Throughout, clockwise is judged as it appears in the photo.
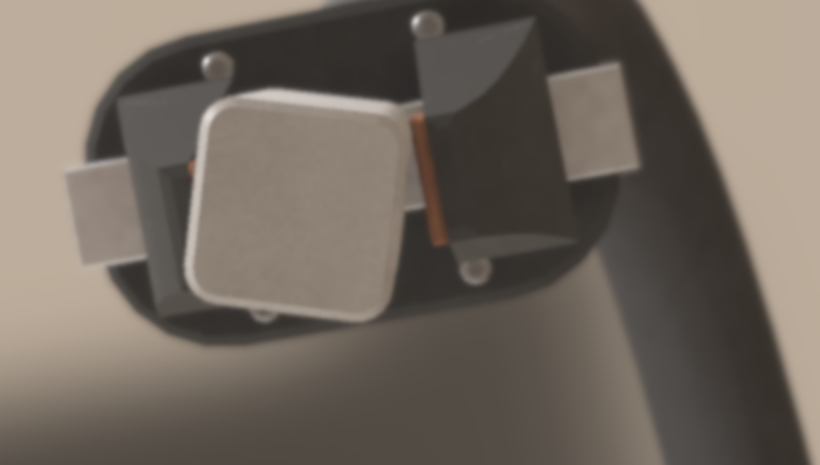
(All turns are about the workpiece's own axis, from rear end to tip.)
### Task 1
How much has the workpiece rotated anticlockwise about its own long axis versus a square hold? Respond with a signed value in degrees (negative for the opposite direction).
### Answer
-17.5
